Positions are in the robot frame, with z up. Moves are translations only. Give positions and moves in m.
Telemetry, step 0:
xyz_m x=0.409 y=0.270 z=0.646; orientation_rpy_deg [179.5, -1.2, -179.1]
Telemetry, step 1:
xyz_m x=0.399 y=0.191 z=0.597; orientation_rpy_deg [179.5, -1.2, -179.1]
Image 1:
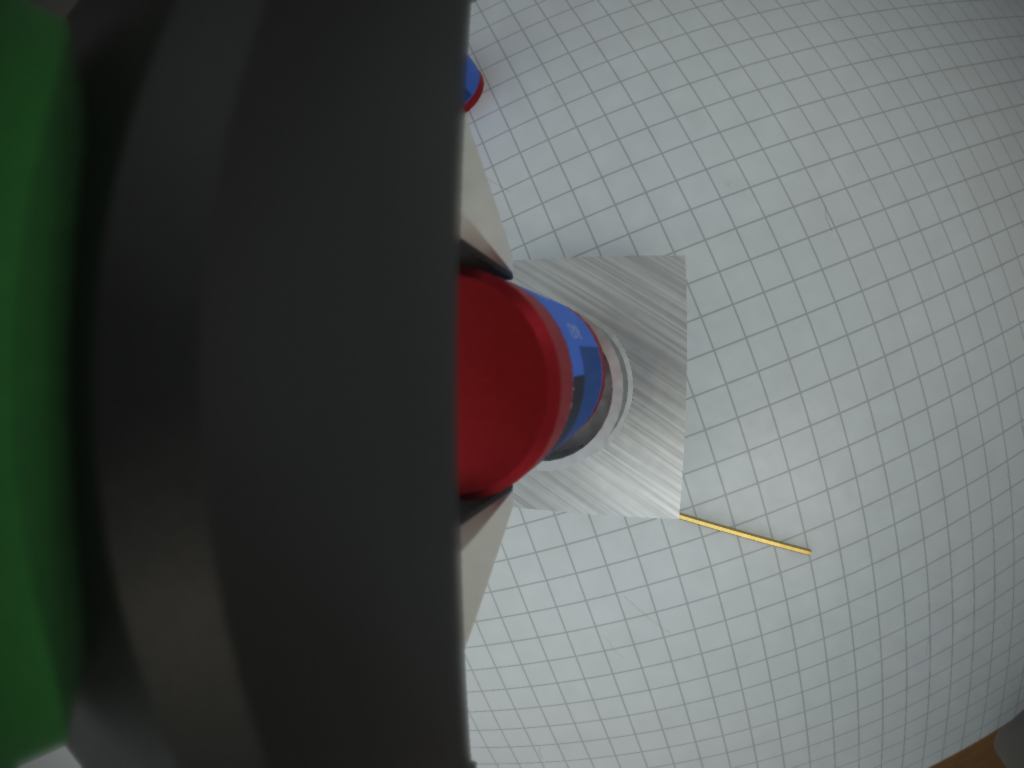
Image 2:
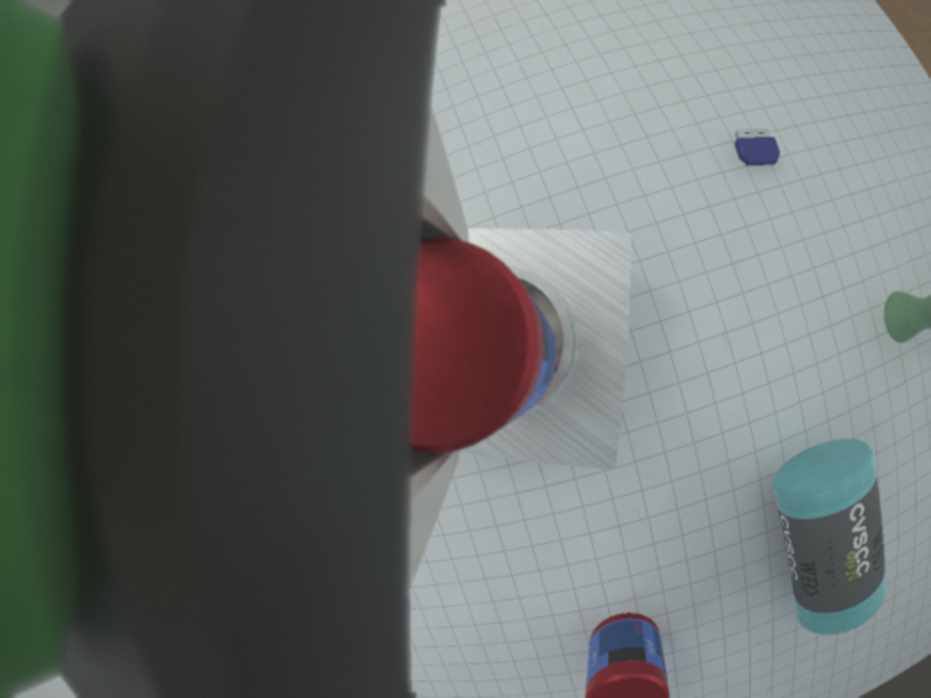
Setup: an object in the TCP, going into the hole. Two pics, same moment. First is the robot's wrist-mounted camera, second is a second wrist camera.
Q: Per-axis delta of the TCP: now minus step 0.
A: x=-0.010 y=-0.079 z=-0.049
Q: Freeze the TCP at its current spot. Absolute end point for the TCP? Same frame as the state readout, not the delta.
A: x=0.399 y=0.191 z=0.597
